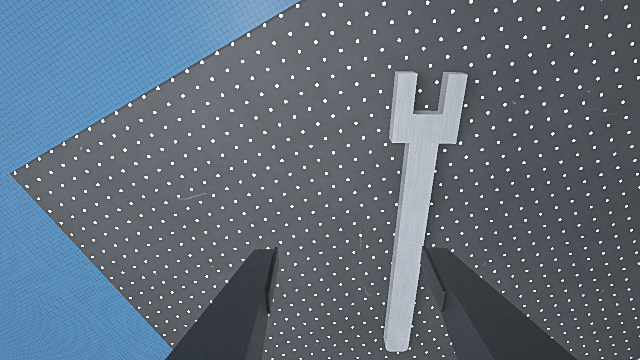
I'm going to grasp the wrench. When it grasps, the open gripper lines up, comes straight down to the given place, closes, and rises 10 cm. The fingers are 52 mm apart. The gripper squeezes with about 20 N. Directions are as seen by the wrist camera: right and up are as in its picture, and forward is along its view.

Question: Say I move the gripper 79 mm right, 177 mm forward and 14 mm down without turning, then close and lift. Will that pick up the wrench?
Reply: Yes
